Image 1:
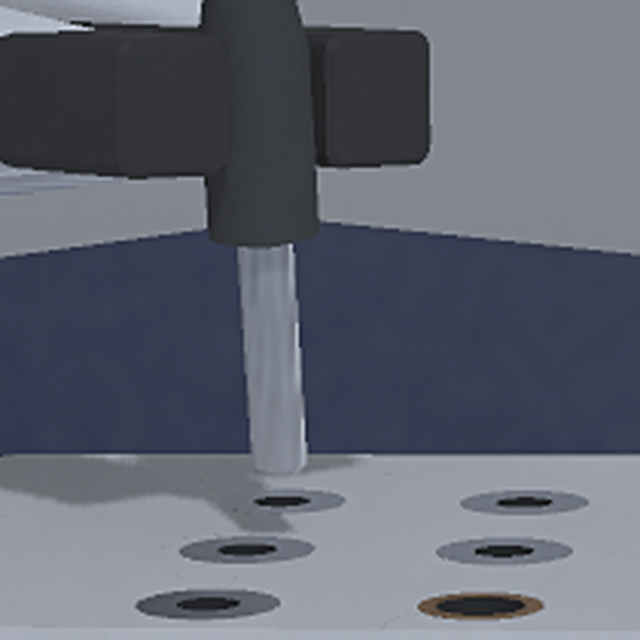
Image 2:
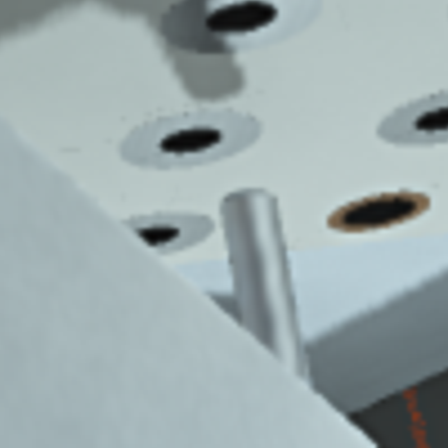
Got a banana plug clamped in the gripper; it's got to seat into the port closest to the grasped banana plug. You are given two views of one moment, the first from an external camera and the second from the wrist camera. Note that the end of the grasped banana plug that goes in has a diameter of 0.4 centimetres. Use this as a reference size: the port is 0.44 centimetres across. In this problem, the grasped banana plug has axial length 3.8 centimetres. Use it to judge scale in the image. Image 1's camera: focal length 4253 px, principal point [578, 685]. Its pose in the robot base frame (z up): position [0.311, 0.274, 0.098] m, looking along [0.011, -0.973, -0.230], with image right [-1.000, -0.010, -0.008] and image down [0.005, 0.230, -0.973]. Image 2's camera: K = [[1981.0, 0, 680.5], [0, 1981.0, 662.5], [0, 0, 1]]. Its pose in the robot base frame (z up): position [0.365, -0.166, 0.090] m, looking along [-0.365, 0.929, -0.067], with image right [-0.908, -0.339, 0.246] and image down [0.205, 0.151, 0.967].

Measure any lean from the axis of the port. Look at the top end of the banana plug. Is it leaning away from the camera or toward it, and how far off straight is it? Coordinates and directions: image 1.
Toward the camera, 6.6 degrees

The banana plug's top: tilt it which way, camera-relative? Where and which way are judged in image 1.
Away from the camera.

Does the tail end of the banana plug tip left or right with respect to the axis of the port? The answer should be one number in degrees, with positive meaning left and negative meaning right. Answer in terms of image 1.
+2.3

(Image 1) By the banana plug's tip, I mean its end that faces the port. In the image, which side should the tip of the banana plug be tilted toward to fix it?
Left

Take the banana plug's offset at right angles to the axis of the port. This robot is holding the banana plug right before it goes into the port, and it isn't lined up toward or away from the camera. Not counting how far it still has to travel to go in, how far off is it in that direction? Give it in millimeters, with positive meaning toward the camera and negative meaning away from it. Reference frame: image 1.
-2.5 mm

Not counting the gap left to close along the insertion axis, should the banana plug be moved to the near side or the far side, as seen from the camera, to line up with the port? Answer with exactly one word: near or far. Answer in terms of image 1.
near
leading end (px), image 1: [280, 471]
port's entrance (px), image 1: [247, 550]
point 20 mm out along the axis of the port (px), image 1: [240, 278]
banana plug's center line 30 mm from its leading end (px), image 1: [253, 68]
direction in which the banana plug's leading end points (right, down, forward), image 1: [0.04, 0.94, 0.34]
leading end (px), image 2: [246, 193]
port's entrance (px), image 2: [190, 140]
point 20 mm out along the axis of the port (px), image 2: [256, 413]
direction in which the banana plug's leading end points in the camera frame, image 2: [-0.18, -0.98, -0.03]
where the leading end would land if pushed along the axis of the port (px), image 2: [228, 120]
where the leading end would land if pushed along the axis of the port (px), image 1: [281, 542]

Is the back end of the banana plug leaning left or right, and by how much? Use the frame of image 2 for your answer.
Left, 3.1°
